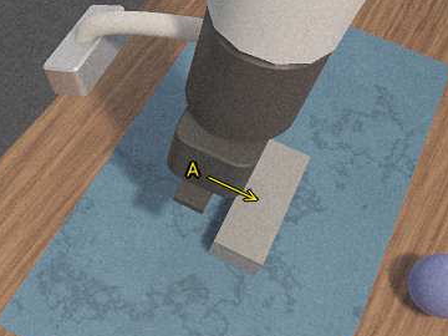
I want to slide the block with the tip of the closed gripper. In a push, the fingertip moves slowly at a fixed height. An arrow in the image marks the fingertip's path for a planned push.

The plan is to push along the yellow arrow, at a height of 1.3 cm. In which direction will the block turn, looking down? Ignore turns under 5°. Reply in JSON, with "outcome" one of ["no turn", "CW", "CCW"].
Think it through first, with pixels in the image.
The push goes from [208, 177] to [255, 199].
In the image, it goes mostly right.
The center of mass is at [260, 203].
The push's line passes through the center of mass.
Pushing right, through the center of mass, slides it with almost no turn.
Answer: {"outcome": "no turn"}
